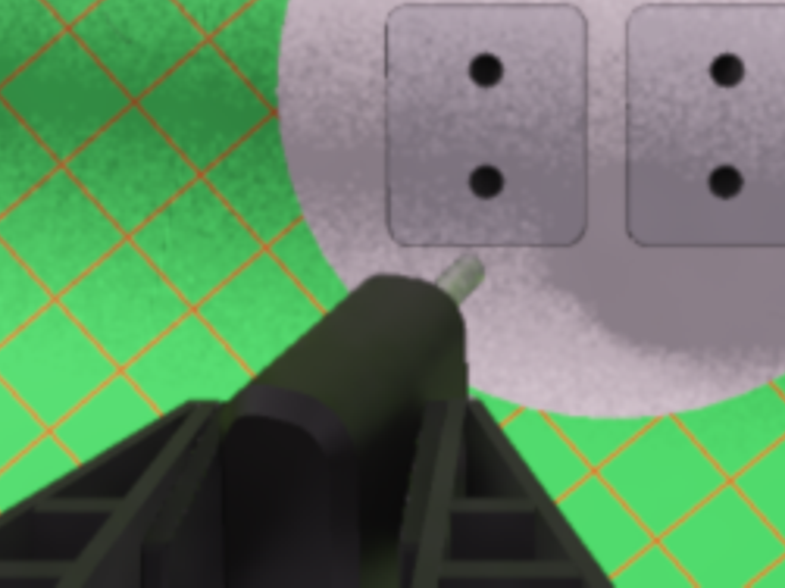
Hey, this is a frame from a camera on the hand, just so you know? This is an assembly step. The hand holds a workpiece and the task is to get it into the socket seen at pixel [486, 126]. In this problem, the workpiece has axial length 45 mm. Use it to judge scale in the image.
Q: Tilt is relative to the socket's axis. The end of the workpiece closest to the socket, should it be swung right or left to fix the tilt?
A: It should be swung left.

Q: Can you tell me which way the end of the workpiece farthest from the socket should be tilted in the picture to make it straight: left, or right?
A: Right

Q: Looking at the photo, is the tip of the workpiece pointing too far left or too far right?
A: It's pointing too far right.

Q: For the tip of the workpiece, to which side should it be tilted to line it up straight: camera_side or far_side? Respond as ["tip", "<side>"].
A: ["tip", "far_side"]

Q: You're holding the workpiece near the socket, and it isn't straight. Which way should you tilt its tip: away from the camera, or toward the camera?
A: away

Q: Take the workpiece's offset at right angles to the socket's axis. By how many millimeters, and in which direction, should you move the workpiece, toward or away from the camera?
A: 14.2 mm toward the camera

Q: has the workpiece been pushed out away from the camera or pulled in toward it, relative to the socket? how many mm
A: pushed out away from the camera, 14.2 mm
